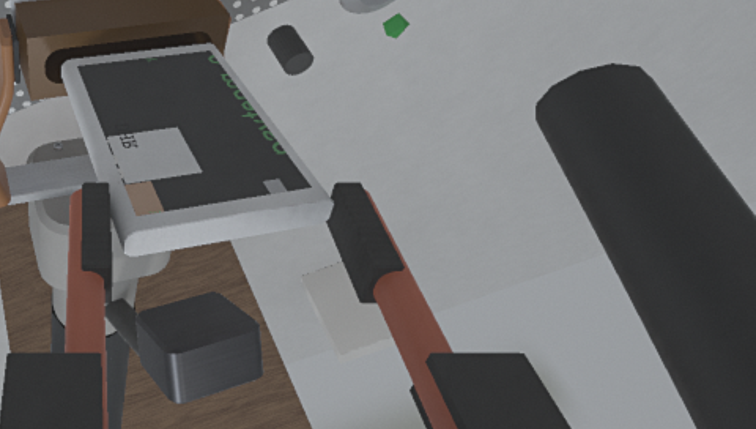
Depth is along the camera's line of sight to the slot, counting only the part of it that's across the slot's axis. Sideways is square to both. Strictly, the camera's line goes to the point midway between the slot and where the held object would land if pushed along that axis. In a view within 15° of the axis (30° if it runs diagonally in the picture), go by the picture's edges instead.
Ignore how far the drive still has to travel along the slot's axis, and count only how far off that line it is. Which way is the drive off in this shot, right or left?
It's off to the right.

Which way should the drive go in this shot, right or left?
It should go left.

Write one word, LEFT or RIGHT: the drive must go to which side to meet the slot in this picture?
LEFT

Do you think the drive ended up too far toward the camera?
No

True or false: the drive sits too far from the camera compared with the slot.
True

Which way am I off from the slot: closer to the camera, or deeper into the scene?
Deeper into the scene.
